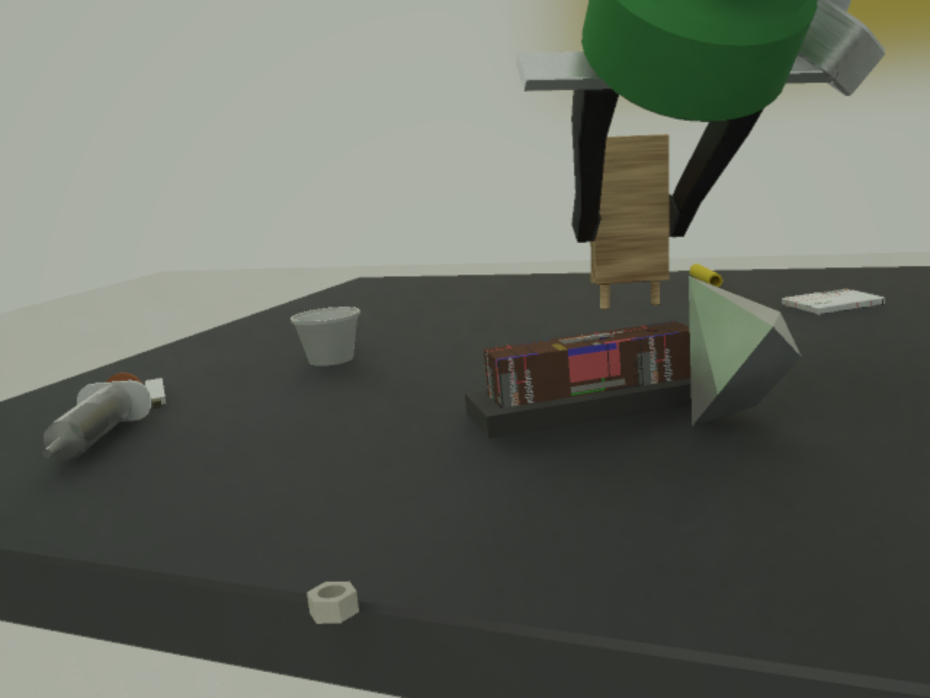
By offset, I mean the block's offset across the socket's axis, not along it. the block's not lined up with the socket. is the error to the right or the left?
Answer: to the right
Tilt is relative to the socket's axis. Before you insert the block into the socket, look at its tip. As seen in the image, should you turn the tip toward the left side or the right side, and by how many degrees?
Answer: The right side, 3 degrees
